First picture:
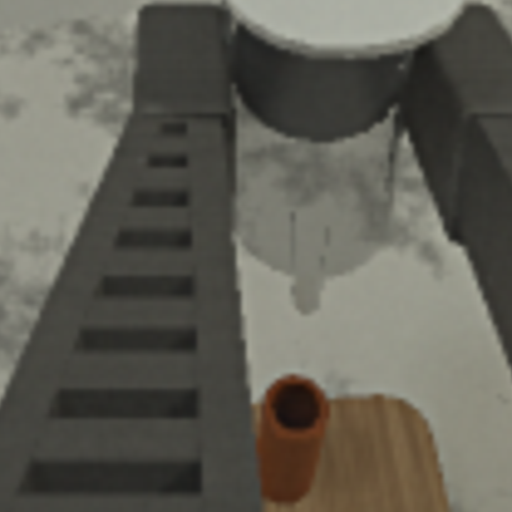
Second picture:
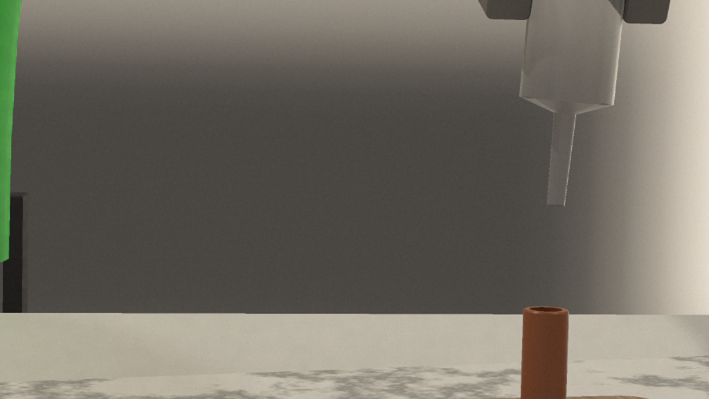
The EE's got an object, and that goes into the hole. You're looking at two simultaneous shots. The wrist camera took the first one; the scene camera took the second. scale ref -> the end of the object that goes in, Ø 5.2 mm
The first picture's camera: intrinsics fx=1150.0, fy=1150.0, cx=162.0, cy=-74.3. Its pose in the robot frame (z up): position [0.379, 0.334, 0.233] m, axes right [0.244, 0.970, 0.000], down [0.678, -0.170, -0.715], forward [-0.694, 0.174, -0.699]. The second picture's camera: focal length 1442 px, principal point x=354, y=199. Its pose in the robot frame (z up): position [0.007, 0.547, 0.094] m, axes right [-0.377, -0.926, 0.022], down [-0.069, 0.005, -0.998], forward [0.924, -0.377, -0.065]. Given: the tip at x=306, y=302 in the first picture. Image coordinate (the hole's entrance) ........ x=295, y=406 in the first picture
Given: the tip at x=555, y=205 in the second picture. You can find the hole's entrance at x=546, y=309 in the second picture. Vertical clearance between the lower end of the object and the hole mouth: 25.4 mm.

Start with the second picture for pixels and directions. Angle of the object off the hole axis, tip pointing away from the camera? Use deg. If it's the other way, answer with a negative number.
2

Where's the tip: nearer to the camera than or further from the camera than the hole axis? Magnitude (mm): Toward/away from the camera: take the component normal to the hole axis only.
nearer, 4.8 mm

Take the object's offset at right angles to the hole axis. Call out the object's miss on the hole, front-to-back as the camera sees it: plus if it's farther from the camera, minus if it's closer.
-4.8 mm

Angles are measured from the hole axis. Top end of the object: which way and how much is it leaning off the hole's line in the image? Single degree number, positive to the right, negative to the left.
4°

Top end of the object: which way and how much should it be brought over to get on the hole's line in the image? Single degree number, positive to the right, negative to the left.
-4°
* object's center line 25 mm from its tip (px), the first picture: x=310, y=205
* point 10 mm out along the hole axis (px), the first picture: x=301, y=379
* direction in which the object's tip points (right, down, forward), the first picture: [0.06, 0.74, 0.66]
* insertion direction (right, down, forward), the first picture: [0.00, 0.72, 0.70]
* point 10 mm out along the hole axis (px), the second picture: x=547, y=267
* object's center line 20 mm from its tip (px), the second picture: x=564, y=120
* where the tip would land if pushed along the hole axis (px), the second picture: x=552, y=312
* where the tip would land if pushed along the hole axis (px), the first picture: x=292, y=376

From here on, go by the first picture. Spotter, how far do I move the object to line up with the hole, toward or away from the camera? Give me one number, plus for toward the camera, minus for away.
+4.8 mm
